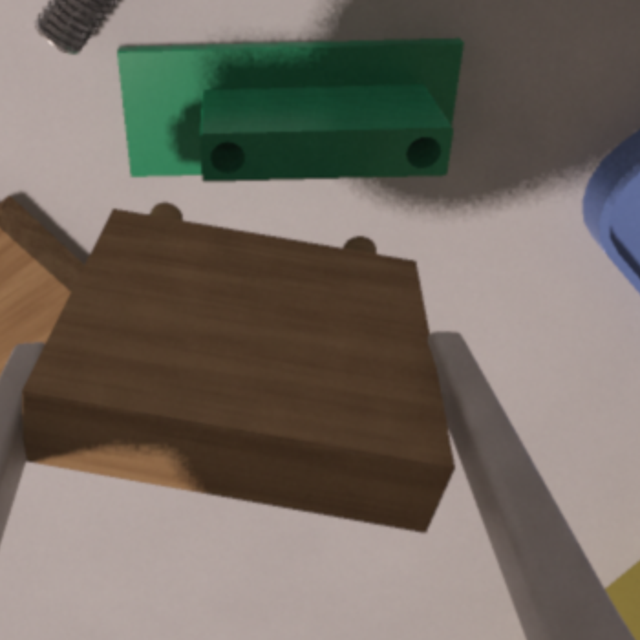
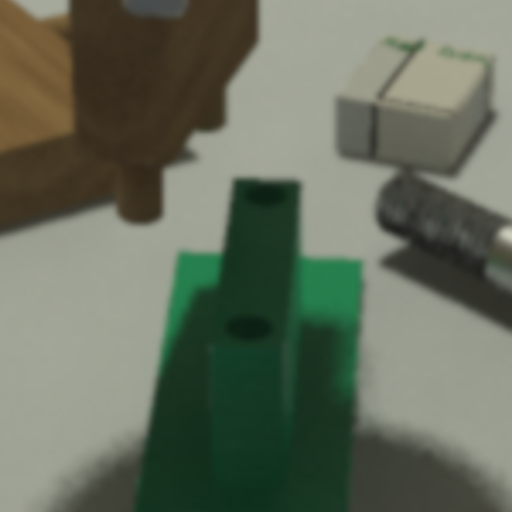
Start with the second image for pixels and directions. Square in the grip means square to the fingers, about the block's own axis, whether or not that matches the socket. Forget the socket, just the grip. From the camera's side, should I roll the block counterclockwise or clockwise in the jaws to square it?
counterclockwise
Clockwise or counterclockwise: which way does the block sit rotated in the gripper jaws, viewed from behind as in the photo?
Clockwise
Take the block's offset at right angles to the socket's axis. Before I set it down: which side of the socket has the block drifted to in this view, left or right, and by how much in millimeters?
Left, 12.8 millimeters
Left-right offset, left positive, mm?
12.8 mm
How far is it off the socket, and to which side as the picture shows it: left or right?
12.8 mm to the left
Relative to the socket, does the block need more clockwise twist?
No.
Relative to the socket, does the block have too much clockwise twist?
Yes.
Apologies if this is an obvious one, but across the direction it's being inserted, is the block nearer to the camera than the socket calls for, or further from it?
further
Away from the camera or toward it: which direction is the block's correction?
Toward the camera.
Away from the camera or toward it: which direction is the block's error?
Away from the camera.
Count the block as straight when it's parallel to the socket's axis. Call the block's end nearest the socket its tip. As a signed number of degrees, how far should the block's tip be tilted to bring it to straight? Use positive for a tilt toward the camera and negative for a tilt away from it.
-7°
